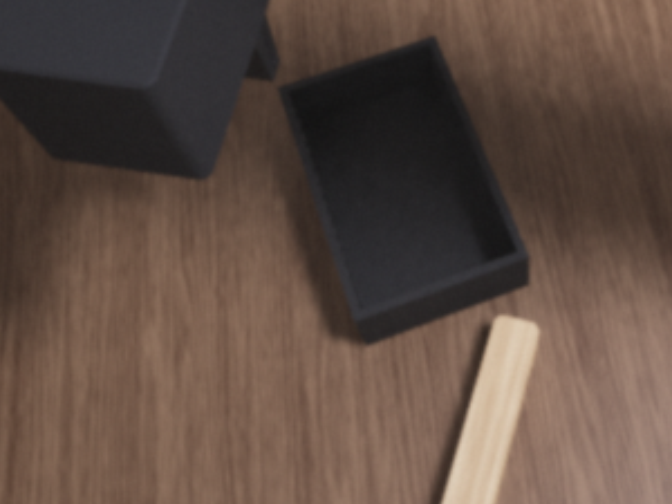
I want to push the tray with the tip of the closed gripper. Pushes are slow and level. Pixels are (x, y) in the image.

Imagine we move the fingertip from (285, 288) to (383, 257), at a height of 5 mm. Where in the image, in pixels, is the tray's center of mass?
(403, 190)

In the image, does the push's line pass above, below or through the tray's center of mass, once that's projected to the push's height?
Below it

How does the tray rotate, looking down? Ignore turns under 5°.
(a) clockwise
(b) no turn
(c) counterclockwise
c
